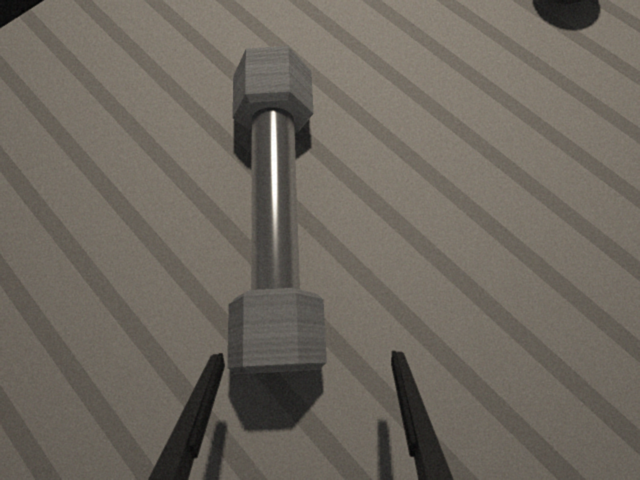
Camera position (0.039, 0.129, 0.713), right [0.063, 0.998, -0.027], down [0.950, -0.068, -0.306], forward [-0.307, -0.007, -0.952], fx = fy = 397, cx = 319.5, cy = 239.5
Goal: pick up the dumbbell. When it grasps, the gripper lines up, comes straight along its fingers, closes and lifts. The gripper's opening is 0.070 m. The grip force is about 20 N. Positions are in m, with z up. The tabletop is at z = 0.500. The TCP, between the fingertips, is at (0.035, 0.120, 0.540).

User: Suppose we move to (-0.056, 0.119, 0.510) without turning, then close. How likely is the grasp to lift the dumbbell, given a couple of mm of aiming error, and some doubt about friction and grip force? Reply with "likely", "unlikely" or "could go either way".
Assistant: likely

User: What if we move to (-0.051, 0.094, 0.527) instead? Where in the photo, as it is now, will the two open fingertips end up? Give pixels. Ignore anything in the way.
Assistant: (183, 191) and (318, 187)

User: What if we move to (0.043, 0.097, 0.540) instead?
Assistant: (168, 385) and (337, 383)

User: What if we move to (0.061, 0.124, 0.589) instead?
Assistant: (193, 450) and (441, 448)
